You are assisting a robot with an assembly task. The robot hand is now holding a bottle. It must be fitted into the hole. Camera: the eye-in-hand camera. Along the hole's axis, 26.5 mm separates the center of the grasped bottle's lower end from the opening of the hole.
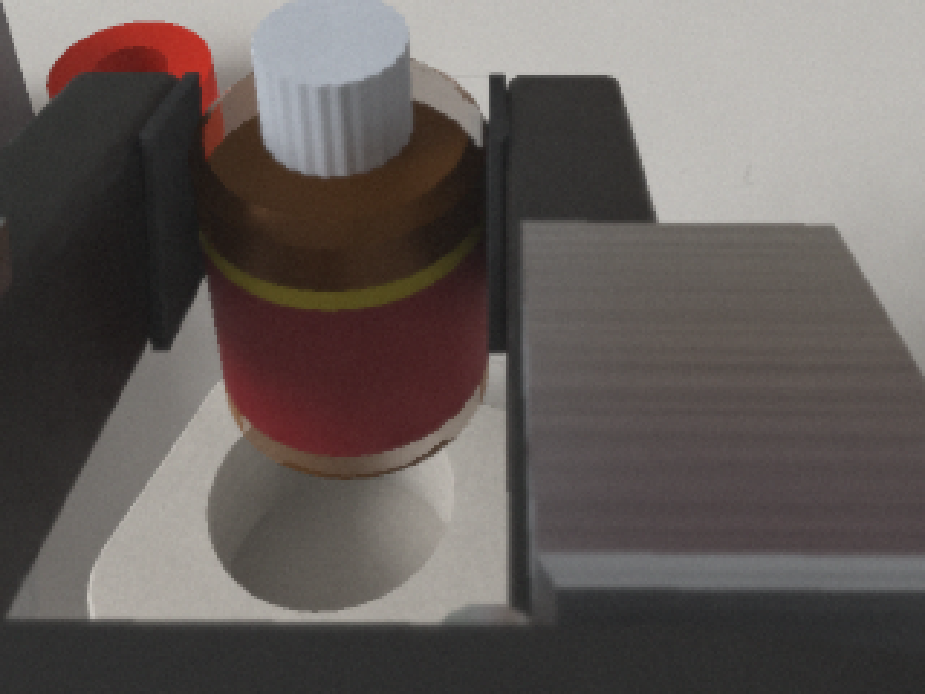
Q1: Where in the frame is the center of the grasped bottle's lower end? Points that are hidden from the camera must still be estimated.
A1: (358, 377)
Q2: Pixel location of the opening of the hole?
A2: (331, 494)
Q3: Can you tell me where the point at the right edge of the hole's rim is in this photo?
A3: (452, 471)
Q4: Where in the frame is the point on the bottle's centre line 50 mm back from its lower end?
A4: (332, 58)
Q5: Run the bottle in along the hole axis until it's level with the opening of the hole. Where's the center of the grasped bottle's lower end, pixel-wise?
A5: (375, 503)
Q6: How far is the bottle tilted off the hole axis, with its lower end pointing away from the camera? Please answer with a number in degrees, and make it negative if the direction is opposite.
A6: -1
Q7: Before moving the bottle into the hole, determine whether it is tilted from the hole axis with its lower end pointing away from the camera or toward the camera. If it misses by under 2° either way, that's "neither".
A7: neither
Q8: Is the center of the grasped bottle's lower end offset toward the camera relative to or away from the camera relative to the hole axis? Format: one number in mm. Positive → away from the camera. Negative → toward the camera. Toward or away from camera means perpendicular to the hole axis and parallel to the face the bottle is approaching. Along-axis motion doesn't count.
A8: -2.7
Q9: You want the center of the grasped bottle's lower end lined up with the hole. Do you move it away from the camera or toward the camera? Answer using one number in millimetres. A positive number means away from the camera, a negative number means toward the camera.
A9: +2.7
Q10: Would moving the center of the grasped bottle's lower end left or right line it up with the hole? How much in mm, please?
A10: left, 5.7 mm
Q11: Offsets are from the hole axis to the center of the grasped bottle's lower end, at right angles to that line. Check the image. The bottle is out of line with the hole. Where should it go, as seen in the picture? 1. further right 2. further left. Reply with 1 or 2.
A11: 2
